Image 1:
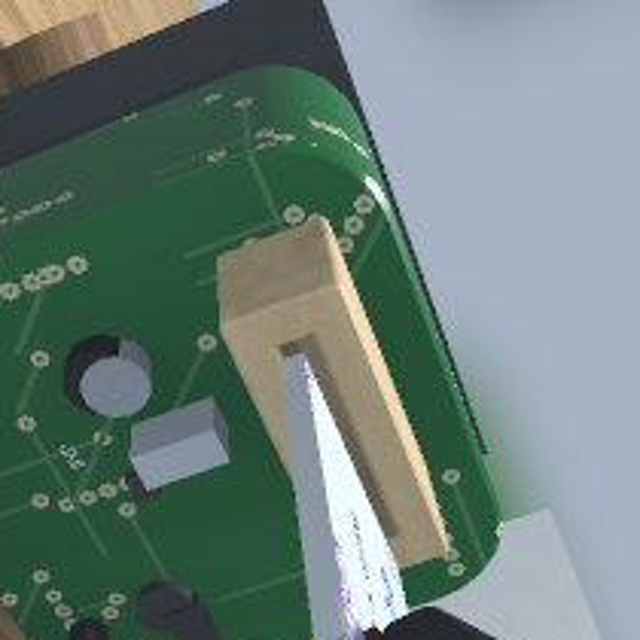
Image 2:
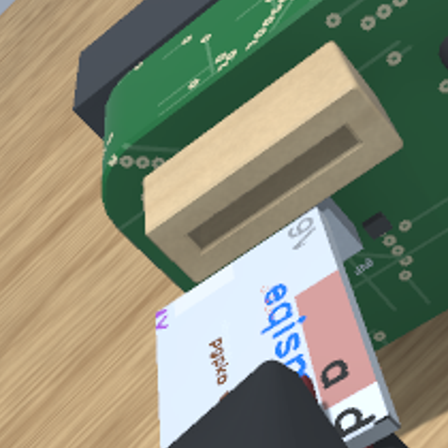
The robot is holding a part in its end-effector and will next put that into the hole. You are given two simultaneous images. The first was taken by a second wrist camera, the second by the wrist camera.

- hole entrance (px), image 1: [342, 448]
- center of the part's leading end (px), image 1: [340, 468]
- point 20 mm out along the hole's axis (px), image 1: [369, 594]
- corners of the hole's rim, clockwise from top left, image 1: [279, 349], [312, 337], [399, 538], [368, 548]
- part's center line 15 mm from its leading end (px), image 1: [363, 590]
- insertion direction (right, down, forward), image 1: [-0.02, -0.53, 0.85]
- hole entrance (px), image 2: [270, 191]
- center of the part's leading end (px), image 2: [237, 266]
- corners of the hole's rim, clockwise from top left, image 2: [187, 236], [345, 126], [359, 144], [202, 251]
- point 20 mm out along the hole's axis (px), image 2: [297, 288]
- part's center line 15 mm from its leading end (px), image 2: [253, 352]
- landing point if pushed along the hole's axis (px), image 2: [228, 214]
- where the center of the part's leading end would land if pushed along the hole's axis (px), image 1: [327, 394]
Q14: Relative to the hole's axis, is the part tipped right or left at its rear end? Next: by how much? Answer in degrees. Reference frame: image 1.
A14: 0 degrees
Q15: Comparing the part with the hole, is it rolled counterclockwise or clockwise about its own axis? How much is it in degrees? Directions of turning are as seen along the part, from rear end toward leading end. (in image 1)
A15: 0 degrees
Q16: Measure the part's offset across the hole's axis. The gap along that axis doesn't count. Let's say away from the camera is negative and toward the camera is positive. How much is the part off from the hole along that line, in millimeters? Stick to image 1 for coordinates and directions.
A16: +6.3 mm
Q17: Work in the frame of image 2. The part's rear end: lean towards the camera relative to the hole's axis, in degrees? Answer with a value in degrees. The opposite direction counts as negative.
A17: 0
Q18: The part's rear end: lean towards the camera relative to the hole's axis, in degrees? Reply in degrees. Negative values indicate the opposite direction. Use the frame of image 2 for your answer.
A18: 0
